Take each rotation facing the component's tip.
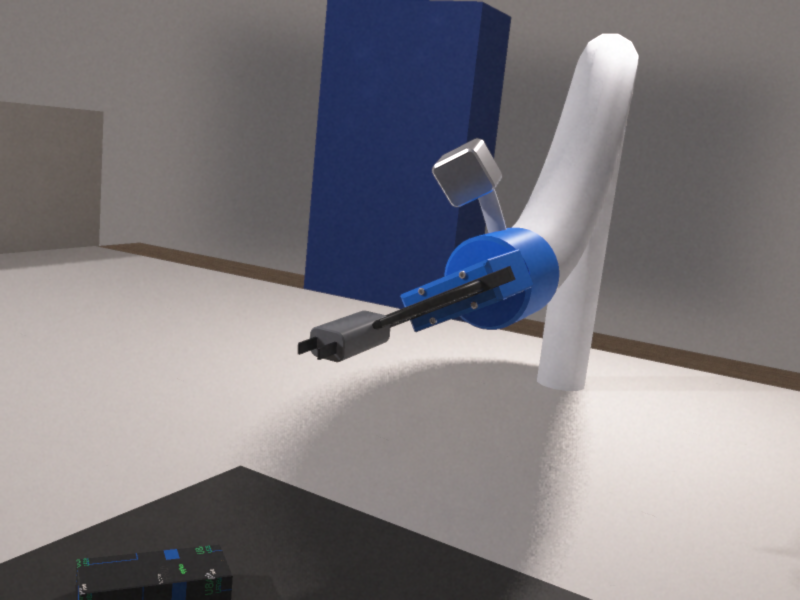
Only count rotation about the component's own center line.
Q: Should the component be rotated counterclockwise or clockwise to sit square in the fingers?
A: Counterclockwise
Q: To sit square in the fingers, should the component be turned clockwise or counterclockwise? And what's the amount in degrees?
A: 29° counterclockwise
